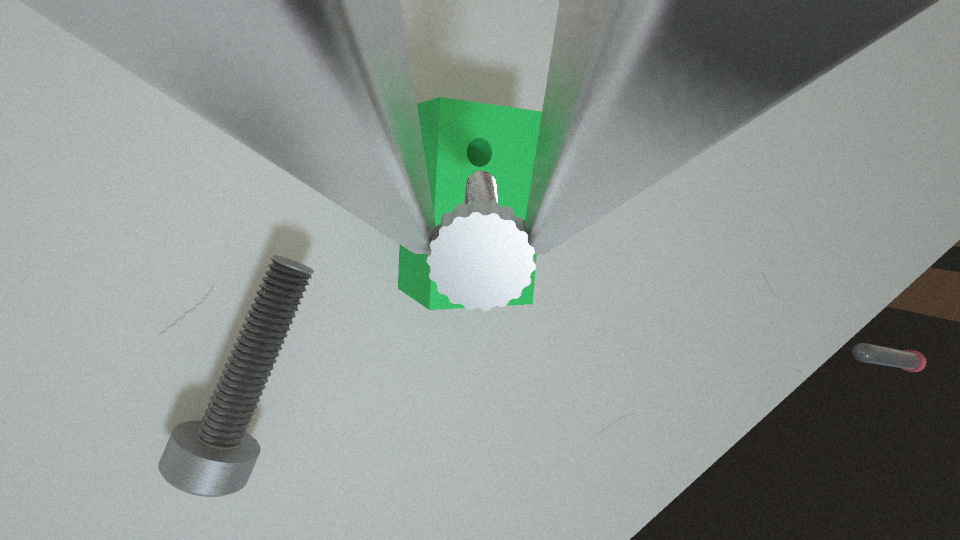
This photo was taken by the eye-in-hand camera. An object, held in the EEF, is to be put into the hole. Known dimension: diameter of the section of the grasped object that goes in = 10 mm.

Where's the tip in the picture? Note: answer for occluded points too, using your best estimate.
(480, 184)
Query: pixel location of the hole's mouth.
(479, 152)
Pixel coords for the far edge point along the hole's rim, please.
(492, 152)
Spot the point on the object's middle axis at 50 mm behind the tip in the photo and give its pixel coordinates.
(481, 245)
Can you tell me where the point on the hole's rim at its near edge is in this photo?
(466, 152)
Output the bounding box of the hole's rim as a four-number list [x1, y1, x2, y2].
[466, 138, 491, 166]
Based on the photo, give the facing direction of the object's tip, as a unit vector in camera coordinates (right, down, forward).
[0.00, -0.44, 0.90]
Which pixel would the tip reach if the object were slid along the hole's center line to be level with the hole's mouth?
(455, 182)
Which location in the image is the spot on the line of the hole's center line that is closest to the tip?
(507, 151)
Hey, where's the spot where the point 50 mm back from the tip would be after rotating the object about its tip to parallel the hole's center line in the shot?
(574, 192)
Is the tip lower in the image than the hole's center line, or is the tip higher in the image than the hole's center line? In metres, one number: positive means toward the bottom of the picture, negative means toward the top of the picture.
+0.011
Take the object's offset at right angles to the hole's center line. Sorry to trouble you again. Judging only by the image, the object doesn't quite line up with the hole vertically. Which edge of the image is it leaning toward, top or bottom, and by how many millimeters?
Bottom, 11 mm
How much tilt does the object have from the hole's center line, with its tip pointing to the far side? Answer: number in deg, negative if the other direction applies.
+26.4
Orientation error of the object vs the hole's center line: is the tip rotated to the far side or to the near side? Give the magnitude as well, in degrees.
far side, 26.4°
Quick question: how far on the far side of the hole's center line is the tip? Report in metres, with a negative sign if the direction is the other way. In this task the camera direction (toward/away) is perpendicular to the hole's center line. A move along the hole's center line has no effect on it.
-0.009
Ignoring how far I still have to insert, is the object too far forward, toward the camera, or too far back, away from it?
It's too far forward.
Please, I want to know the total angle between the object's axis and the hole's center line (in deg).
30.0°
